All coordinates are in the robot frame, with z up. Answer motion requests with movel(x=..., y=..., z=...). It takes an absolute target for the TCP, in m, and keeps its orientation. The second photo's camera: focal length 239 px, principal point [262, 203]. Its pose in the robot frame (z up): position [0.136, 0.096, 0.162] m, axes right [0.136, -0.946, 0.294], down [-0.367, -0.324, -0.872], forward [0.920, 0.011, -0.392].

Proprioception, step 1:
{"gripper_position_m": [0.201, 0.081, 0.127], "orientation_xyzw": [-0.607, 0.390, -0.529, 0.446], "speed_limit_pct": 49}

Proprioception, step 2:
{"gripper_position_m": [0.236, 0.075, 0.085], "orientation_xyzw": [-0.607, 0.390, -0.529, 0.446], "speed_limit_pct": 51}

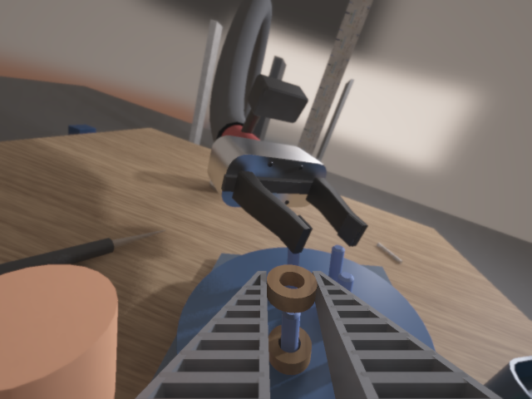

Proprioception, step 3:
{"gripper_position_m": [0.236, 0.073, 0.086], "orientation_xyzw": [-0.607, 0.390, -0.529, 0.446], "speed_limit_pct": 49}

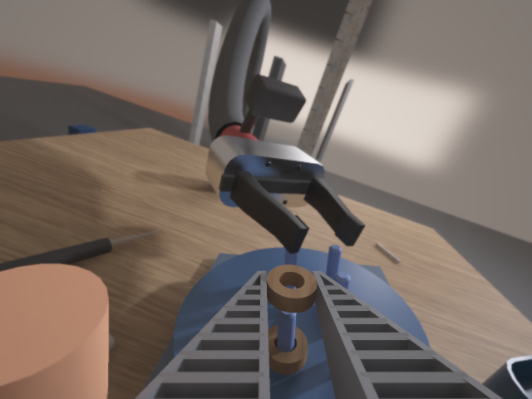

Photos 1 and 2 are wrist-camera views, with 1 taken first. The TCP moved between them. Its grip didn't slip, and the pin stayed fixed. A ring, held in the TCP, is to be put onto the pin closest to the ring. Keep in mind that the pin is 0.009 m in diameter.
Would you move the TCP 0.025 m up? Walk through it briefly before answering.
Now at [0.236, 0.073, 0.086]
Move by [0.000, 0.000, 0.025]
x: 0.236 + 0.000 = 0.236
y: 0.073 + 0.000 = 0.073
z: 0.086 + 0.025 = 0.111
Answer: movel(x=0.236, y=0.073, z=0.111)

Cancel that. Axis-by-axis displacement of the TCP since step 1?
[0.035, -0.008, -0.041]
